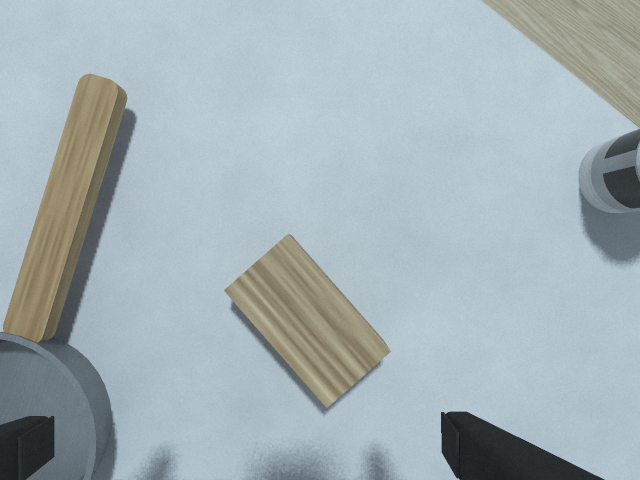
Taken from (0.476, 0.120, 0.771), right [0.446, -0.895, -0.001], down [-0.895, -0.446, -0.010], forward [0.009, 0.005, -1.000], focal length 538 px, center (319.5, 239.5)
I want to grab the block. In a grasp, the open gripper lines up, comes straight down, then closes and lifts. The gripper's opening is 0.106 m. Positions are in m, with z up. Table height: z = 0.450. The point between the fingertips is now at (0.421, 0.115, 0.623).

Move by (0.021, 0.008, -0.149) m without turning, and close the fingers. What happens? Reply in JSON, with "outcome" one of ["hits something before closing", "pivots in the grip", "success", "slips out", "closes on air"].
{"outcome": "success"}

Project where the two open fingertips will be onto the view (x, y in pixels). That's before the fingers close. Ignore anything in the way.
(192, 300) and (384, 298)
